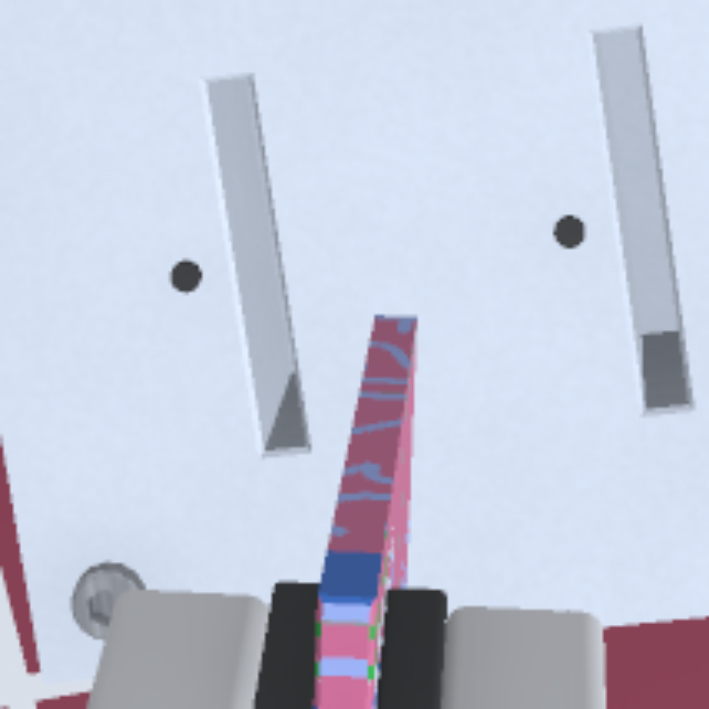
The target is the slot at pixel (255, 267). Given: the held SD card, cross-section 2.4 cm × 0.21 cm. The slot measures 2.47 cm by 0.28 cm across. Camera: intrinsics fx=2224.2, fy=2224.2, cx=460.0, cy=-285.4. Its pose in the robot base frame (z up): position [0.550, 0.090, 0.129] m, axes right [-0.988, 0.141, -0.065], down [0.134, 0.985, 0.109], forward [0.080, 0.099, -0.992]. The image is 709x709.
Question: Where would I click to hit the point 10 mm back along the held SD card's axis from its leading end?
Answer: (374, 642)
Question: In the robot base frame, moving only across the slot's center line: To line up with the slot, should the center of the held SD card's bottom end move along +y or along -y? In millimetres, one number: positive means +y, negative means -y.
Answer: -4.6
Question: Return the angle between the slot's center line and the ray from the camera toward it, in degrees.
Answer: 22
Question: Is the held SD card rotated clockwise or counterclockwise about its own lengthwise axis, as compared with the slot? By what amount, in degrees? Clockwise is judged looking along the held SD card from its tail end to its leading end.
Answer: 10° clockwise
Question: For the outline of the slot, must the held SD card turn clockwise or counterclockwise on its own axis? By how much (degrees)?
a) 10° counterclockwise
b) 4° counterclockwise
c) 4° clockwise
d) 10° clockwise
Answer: a
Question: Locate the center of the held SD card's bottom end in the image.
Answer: (387, 550)
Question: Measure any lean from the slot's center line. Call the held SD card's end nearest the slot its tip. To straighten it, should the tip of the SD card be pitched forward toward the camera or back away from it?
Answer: The tip should be pitched forward toward the camera.
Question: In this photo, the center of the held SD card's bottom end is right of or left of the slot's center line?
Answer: right
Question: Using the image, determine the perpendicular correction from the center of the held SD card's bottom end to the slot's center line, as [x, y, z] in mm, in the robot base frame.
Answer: [10.9, -4.6, 0.0]
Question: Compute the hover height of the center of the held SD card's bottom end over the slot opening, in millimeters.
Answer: 31.0
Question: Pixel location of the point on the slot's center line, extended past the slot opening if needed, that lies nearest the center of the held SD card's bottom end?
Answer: (159, 485)
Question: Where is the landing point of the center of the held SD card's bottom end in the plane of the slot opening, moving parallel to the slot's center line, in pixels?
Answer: (434, 317)
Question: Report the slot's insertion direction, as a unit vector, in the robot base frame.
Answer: [0.00, 0.00, -1.00]
